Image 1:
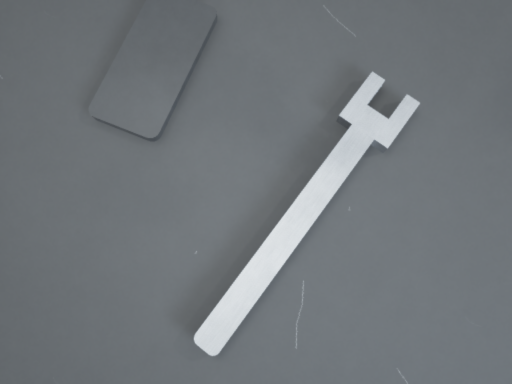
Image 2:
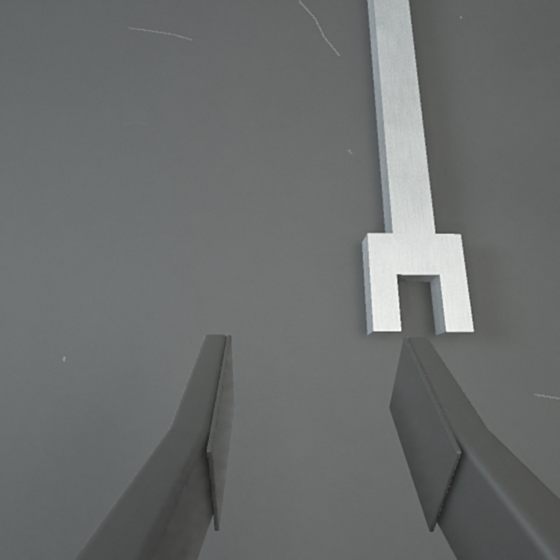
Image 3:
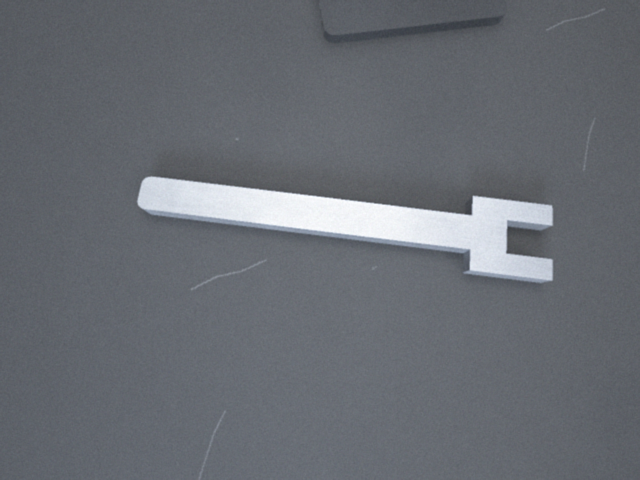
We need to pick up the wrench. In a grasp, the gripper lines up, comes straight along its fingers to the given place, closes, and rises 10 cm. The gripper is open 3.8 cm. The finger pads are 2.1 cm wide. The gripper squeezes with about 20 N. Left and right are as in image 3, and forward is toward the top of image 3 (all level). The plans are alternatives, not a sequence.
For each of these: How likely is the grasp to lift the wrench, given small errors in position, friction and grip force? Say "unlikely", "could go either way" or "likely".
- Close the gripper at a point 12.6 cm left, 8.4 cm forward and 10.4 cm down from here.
could go either way
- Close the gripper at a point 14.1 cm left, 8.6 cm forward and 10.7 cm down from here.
likely
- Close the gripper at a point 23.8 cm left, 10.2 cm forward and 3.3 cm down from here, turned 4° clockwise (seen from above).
unlikely
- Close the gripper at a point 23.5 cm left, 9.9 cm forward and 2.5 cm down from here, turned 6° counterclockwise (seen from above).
unlikely
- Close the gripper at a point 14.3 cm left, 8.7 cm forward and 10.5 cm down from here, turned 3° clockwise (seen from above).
likely
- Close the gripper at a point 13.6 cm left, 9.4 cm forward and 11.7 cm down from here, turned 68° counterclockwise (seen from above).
unlikely
